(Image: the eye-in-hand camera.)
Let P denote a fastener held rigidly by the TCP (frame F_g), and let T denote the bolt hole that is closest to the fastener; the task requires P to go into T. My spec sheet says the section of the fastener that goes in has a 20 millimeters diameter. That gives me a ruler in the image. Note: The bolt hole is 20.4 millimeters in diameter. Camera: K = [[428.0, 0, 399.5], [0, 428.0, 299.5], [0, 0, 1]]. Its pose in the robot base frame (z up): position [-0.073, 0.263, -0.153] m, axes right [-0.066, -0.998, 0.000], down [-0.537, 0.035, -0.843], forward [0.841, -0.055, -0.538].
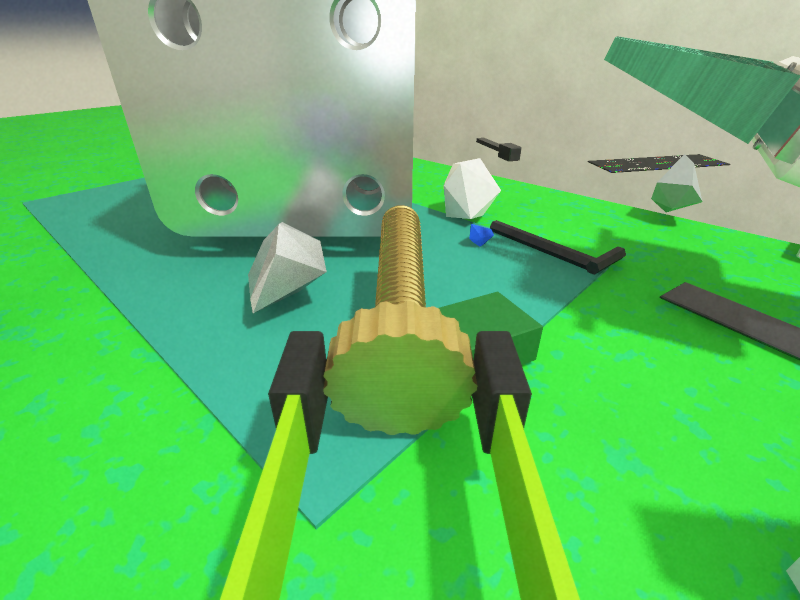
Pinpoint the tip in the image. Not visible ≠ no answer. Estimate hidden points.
(400, 222)

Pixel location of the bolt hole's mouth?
(363, 195)

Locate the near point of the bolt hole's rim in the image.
(365, 177)

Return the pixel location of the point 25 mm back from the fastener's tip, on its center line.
(400, 247)

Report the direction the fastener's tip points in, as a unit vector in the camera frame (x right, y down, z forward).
[0.00, -0.62, 0.78]

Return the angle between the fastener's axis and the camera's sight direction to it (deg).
28

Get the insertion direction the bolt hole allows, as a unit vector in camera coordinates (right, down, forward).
[0.00, -0.54, 0.84]

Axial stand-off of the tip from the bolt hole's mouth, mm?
28.1 mm

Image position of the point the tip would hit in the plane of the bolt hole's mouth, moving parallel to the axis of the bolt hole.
(400, 203)

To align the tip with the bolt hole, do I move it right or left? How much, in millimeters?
21.3 mm left

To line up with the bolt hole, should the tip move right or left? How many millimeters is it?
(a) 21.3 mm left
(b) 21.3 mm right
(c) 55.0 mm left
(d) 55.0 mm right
a

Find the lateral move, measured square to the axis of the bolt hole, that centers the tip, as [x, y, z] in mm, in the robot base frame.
[1.4, 20.8, 4.5]

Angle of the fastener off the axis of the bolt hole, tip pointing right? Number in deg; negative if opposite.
0

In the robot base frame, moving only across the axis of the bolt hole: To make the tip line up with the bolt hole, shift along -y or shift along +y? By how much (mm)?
20.8 mm +y

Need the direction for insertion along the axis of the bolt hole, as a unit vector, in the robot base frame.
[1.00, -0.07, 0.00]

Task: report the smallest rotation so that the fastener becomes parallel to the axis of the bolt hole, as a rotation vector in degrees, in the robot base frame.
[0, 6, 0]

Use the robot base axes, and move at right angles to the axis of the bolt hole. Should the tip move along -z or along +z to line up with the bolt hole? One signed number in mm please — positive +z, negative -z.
4.5

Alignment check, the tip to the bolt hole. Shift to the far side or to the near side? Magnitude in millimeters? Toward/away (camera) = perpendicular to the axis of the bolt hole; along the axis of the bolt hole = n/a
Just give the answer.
1.9 mm to the near side

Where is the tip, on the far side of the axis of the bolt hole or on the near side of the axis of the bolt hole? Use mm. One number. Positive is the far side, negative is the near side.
1.9

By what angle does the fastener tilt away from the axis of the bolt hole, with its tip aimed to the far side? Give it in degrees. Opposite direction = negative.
-6

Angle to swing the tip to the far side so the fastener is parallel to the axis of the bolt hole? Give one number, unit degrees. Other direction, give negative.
6

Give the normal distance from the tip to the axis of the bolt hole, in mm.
21.4
